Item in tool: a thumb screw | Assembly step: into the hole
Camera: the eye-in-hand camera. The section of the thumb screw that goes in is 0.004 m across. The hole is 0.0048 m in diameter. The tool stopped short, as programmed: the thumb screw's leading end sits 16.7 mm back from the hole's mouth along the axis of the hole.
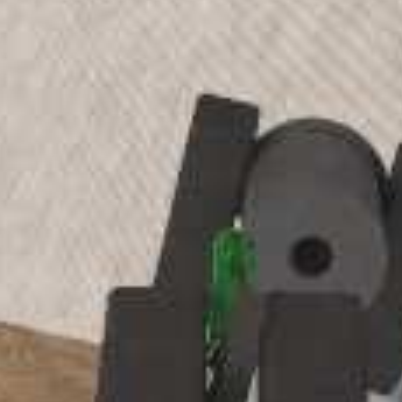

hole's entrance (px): [312, 257]
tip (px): [233, 244]
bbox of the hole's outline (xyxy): [291, 238, 332, 277]
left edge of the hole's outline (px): [291, 256]
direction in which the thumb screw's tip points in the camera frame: [0.04, -0.20, 0.98]
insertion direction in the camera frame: [0.08, -0.22, 0.97]
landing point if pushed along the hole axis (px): [240, 199]
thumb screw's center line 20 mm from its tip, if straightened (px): [224, 312]
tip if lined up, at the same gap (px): [312, 308]

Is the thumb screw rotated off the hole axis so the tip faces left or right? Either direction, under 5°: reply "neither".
neither

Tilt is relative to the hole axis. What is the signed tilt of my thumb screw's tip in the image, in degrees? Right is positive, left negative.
-2°

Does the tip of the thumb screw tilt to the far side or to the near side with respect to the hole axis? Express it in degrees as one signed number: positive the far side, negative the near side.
+1

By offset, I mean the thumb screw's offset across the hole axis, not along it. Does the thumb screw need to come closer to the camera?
No.

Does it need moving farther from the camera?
Yes.
